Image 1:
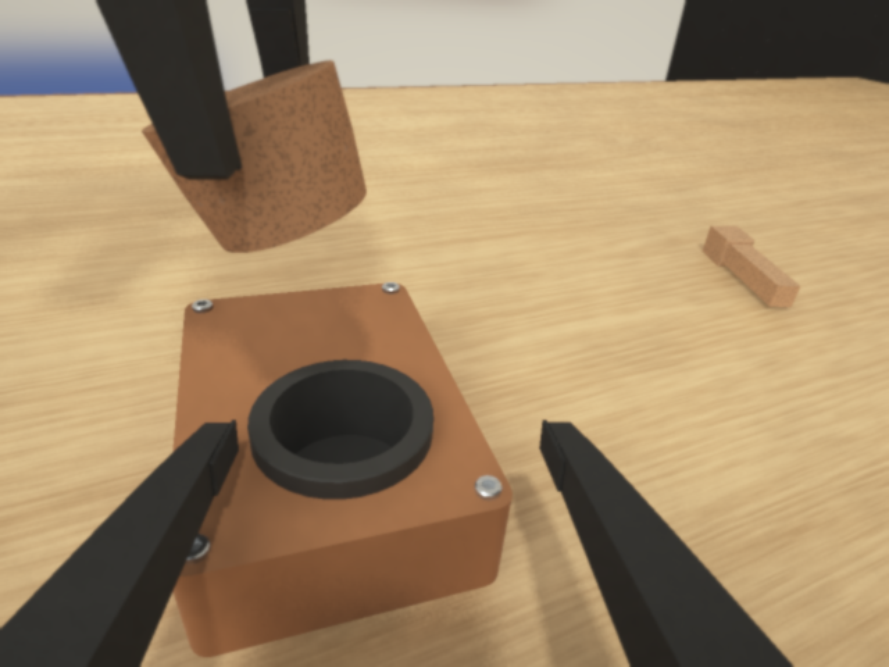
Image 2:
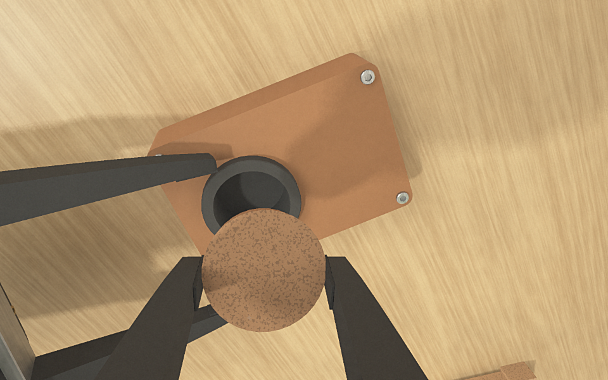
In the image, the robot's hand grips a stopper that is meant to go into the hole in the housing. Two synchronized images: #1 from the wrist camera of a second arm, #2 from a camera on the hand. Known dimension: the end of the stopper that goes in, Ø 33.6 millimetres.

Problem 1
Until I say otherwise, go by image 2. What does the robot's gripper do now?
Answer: Tilt the stopper's back end 20° away from the camera, pivoting on its leading end. Shift the stopper 1.0 mm left and 8.1 mm away from the camera. Then push it straight in.
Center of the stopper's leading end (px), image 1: (294, 215)
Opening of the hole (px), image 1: (342, 412)
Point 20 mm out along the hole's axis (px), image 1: (340, 344)
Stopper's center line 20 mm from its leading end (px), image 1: (248, 114)
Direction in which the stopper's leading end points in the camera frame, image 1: [0.28, 0.81, 0.51]
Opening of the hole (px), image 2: (252, 206)
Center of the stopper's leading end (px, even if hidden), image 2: (260, 252)
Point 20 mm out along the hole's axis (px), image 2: (254, 229)
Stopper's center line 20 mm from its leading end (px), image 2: (264, 268)
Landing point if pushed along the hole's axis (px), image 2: (252, 190)
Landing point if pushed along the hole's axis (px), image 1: (310, 408)
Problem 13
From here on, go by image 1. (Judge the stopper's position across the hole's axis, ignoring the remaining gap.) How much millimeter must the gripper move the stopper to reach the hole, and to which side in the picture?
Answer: 7.8 mm to the right
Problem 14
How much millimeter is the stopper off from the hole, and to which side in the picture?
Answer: 7.8 mm to the left
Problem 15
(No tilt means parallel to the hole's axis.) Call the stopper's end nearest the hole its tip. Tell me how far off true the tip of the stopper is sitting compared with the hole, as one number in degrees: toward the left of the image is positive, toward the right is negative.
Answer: -19°
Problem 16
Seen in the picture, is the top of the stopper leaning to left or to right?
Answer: left
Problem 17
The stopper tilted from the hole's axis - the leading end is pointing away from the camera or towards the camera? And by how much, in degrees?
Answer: Towards, 5°
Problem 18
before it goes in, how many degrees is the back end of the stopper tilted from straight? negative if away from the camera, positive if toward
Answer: -5°
